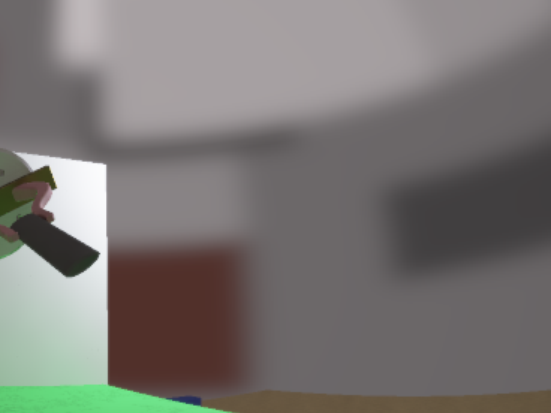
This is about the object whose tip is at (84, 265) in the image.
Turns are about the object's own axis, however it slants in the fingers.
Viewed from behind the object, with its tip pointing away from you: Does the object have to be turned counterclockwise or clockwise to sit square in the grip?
counterclockwise
